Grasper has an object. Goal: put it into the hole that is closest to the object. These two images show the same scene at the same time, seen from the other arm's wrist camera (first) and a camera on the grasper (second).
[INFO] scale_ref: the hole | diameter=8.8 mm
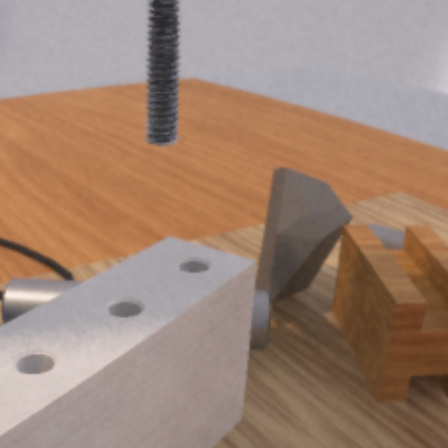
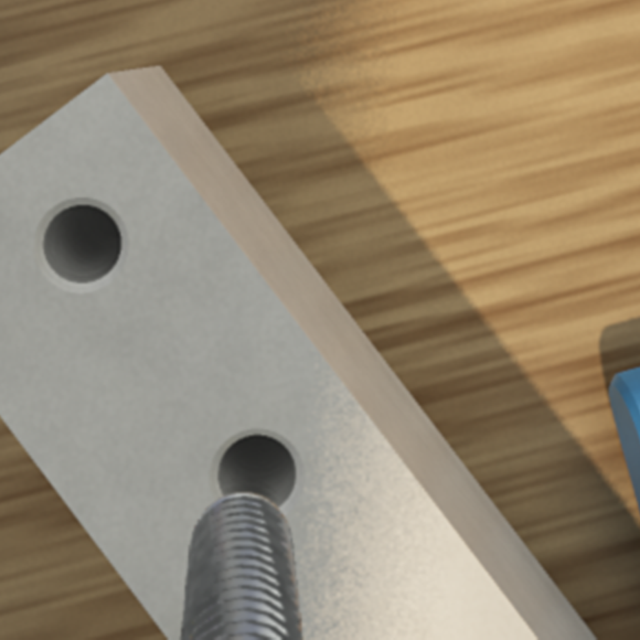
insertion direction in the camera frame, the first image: [0.03, 0.91, 0.41]
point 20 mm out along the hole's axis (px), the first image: (123, 236)

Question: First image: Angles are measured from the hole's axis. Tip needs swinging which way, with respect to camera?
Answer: Toward the camera.
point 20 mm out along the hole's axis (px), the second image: (252, 551)
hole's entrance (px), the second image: (256, 477)
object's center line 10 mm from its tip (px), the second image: (241, 599)

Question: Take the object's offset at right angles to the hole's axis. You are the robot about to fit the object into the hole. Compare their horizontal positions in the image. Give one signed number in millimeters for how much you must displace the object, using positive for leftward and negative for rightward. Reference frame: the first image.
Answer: +9.6 mm
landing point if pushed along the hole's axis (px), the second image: (254, 386)

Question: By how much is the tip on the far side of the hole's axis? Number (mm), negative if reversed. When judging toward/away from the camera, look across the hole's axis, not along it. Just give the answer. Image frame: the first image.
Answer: 2.9

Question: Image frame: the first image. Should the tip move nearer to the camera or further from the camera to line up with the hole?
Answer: nearer
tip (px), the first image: (161, 141)

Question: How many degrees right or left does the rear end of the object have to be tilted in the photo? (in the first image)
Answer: 2° left.

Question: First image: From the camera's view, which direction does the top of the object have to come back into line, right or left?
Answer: Left
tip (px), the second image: (241, 542)
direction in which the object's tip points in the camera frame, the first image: [0.01, 0.90, 0.43]
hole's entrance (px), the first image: (124, 307)
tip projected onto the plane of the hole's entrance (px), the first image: (161, 301)

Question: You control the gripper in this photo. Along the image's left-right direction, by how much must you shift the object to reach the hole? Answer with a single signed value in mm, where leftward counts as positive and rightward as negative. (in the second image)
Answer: -1.0 mm

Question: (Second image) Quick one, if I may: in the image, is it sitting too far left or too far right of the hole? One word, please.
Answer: left
